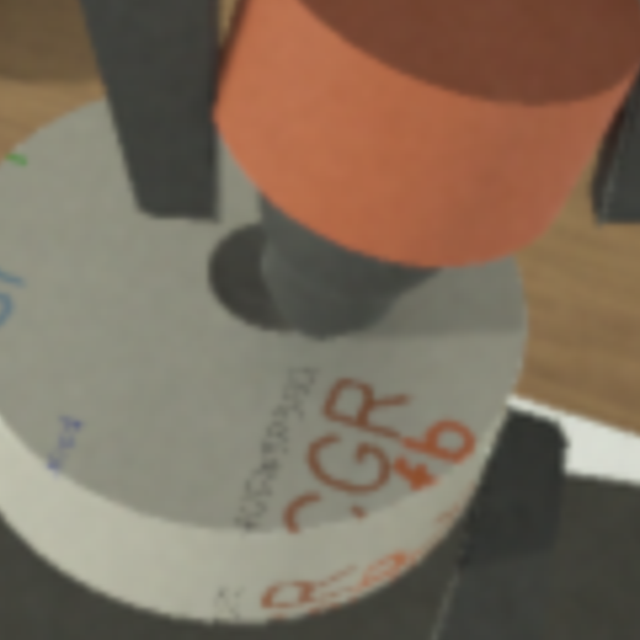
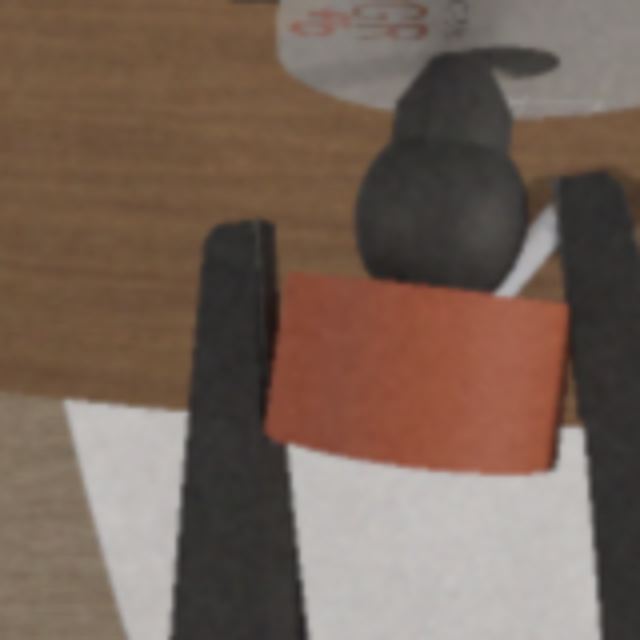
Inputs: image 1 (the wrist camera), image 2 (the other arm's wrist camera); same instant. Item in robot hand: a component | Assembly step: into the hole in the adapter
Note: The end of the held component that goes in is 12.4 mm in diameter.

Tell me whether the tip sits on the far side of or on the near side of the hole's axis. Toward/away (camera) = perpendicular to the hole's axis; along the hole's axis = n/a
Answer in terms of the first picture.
Near side
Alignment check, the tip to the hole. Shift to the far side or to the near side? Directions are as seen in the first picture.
Far side
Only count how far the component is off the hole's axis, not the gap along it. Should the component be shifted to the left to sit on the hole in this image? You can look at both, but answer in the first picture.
Yes
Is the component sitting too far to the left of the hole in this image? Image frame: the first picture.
No
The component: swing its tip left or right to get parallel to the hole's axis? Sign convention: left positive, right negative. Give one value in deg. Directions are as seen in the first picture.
-8
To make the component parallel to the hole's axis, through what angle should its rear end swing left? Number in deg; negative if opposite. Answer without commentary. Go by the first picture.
8
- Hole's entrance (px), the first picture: (279, 274)
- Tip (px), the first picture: (314, 313)
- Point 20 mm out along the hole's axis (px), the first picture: (305, 119)
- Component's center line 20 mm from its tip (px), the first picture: (379, 160)
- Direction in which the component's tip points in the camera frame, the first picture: [-0.22, 0.68, 0.70]
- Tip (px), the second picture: (460, 60)
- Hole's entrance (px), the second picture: (499, 64)
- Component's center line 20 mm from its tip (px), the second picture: (437, 249)
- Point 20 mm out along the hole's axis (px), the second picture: (503, 248)
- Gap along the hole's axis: 0.6 mm
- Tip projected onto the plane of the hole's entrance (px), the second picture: (460, 55)
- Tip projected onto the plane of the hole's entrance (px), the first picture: (313, 317)
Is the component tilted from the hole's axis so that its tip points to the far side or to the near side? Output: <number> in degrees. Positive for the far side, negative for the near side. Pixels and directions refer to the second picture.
-2
